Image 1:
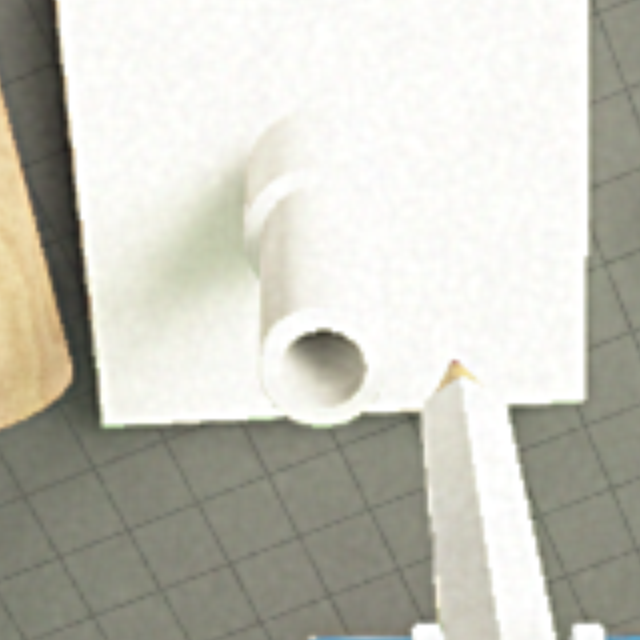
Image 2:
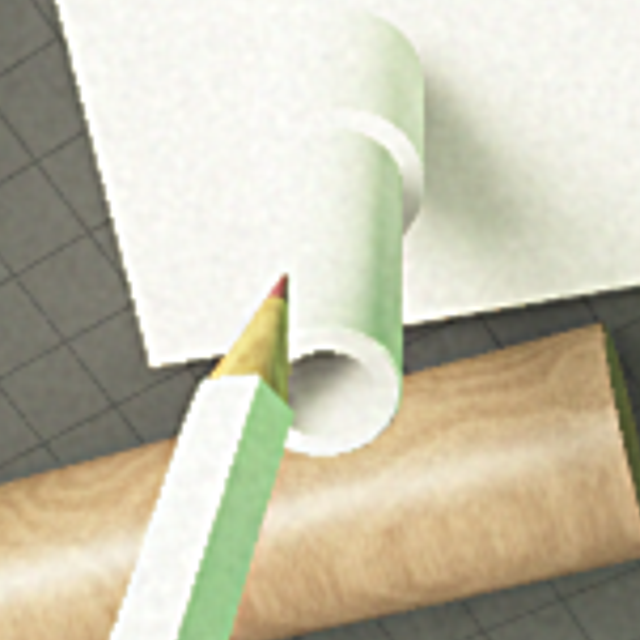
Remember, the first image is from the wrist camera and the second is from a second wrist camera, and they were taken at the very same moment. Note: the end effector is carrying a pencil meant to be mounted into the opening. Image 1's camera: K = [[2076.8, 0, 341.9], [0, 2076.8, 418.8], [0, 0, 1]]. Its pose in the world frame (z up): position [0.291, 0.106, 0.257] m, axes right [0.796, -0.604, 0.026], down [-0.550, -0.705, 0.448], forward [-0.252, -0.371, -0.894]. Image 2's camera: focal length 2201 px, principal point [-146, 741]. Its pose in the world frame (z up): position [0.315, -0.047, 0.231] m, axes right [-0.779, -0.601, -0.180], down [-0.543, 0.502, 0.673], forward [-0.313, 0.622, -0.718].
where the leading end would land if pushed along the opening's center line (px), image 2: [286, 264]

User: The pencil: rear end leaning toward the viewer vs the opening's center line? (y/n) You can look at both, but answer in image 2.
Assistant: no

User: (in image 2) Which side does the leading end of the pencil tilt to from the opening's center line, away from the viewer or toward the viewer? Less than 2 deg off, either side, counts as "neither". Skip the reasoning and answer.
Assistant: toward
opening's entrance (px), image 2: [324, 394]
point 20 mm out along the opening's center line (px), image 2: [317, 534]
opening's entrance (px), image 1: [323, 369]
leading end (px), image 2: [285, 277]
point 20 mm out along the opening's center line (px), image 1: [326, 460]
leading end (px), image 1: [454, 362]
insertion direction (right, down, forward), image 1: [-0.03, -0.45, 0.89]

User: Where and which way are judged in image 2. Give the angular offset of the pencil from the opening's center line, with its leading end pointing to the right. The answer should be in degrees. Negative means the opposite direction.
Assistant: 8

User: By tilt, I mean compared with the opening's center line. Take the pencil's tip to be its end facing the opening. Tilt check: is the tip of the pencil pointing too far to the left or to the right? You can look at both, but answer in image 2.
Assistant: right

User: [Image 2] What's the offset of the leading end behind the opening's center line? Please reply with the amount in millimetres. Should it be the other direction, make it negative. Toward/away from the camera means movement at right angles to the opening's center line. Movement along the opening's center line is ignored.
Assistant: -12.7
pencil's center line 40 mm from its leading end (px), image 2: [183, 595]
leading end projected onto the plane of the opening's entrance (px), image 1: [452, 354]
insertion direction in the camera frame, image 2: [0.18, -0.67, 0.72]
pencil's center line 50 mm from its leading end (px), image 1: [481, 545]
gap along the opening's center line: 1.9 mm

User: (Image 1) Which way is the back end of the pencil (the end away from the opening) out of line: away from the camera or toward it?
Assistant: Toward it

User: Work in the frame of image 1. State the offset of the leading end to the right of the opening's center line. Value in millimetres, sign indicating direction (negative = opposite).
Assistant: 13.3

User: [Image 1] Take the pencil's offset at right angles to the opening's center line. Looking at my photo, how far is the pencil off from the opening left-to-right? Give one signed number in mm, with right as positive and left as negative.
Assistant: +13.3 mm
